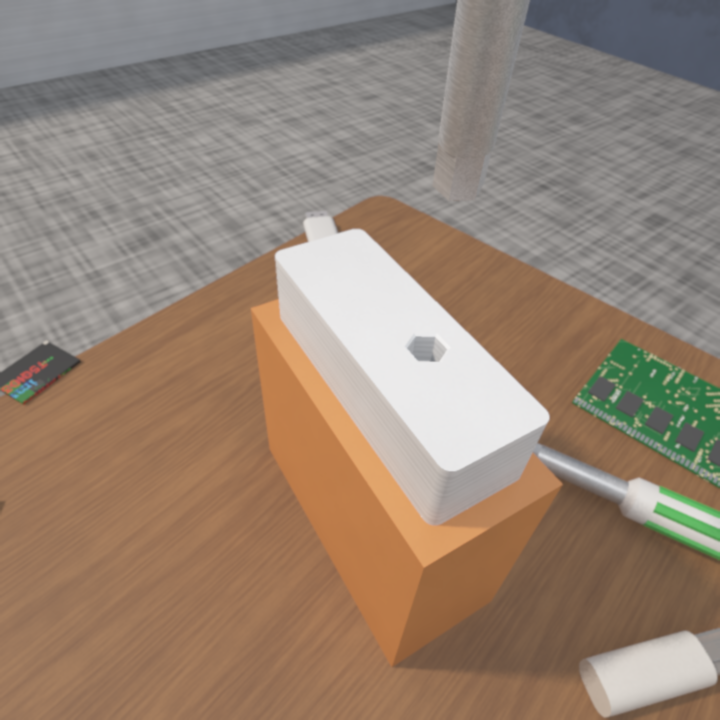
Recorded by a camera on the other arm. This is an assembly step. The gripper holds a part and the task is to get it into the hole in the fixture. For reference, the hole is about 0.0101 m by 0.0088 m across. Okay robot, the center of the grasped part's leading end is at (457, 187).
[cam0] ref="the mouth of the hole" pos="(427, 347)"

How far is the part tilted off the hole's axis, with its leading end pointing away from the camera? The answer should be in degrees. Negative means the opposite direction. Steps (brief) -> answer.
If it were straight, the part would be seen about 62° from end-on
It's seen about 51° from end-on
Its tail end leans 62 - 51 = 11° toward the camera, so its leading end points away from the camera
=> 11
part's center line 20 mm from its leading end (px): (477, 84)
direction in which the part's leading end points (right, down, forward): [0.00, 0.54, 0.84]
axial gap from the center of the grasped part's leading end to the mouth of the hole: 42.7 mm
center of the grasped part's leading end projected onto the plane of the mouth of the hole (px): (427, 347)
